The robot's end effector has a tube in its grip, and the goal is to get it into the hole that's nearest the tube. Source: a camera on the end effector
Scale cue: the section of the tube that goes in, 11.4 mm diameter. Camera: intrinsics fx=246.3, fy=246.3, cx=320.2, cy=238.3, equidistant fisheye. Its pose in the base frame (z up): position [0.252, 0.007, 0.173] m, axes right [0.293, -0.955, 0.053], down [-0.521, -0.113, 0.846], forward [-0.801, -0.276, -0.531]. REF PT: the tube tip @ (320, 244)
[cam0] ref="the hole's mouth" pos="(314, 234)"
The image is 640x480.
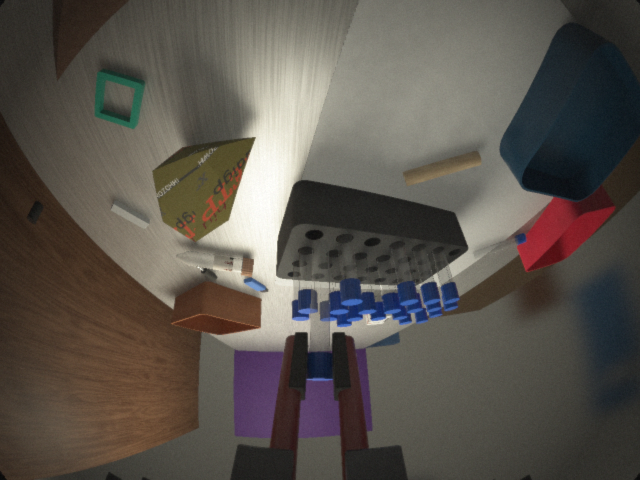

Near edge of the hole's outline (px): (313, 229)
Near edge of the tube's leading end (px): (320, 239)
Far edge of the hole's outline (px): (314, 239)
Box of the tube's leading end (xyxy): [313, 239, 328, 248]
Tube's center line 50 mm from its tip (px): (320, 313)
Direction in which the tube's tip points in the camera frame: [0.00, -0.80, 0.60]
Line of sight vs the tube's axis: 54 deg
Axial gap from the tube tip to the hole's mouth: 9.4 mm
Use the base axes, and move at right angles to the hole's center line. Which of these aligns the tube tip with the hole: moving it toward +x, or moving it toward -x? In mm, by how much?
-x, 3.5 mm
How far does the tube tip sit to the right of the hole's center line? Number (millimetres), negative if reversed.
4.1
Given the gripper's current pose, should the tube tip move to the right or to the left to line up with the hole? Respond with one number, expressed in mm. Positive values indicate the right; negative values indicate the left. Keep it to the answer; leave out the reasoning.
-4.1
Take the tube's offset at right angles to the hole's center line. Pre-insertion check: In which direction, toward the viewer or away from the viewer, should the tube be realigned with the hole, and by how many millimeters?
Away from the viewer, 2.3 mm
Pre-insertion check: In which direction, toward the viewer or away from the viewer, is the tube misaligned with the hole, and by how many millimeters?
Toward the viewer, 2.3 mm
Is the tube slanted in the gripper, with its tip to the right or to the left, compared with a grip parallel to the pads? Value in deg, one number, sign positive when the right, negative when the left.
0
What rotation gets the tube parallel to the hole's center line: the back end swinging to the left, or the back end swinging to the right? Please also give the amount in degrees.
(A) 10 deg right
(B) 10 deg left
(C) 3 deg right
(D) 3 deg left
C
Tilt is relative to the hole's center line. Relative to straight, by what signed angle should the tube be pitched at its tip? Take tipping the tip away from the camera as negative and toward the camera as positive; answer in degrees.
+5°
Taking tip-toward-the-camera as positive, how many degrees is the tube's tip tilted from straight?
-5 degrees
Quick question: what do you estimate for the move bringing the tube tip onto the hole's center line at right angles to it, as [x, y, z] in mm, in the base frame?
[-3.5, 3.2, 0.0]
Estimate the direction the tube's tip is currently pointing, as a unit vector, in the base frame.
[-0.06, -0.08, -0.99]
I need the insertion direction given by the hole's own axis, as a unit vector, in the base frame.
[0.00, 0.00, -1.00]
